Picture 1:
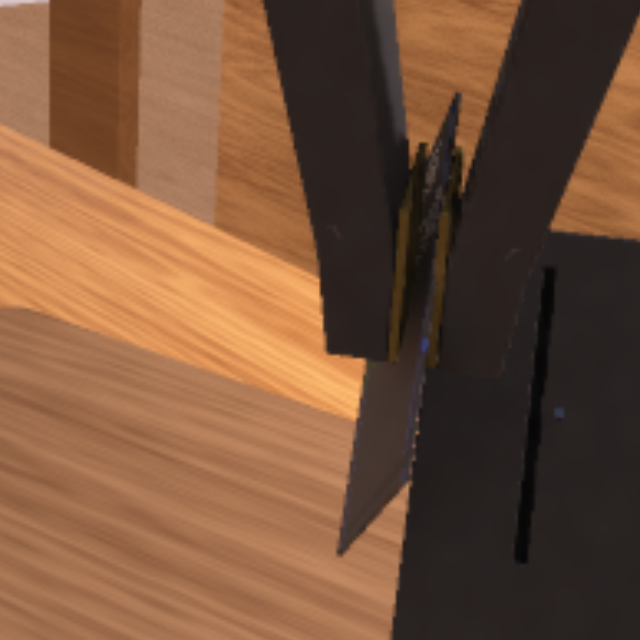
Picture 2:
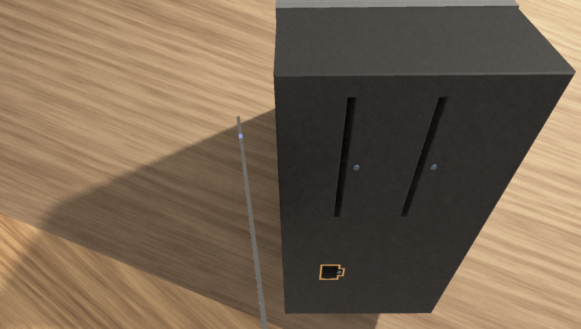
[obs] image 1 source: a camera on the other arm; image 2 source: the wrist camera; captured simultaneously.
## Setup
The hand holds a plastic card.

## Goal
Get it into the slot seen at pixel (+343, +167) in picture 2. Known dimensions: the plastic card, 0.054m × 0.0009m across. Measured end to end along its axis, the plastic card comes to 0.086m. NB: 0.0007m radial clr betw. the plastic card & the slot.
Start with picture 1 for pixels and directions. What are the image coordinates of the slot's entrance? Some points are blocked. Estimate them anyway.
[535, 410]

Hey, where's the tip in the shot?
[360, 410]

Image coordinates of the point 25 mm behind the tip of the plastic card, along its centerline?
[376, 380]

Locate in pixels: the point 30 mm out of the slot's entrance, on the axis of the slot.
[544, 379]

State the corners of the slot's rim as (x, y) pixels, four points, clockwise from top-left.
[544, 267], [556, 268], [526, 562], [513, 560]

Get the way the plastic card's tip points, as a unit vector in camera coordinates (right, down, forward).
[-0.03, 0.36, 0.93]

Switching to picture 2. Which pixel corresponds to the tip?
[245, 182]

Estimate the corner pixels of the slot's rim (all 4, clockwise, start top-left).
[347, 98], [355, 98], [339, 217], [333, 217]

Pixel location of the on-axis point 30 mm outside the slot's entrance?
[353, 246]

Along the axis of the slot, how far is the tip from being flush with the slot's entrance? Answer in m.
0.0019 m

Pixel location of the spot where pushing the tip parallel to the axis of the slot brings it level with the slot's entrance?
[246, 178]

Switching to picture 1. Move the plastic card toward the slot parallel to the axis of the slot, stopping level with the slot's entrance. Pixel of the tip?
[361, 412]

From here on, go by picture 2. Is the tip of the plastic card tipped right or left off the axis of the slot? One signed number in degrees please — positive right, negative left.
-10

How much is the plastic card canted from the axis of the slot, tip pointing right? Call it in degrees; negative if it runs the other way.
-10

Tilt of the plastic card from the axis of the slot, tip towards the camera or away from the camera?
Away

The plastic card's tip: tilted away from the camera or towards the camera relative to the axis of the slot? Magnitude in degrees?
4 degrees away

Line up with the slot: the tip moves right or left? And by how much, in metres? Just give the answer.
0.0321 m right

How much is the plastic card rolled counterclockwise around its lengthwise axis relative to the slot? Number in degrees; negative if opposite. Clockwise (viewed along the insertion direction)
-1

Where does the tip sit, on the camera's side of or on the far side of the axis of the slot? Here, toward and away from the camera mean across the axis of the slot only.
Far side

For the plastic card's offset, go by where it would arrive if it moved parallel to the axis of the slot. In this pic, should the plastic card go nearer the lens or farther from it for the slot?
Nearer
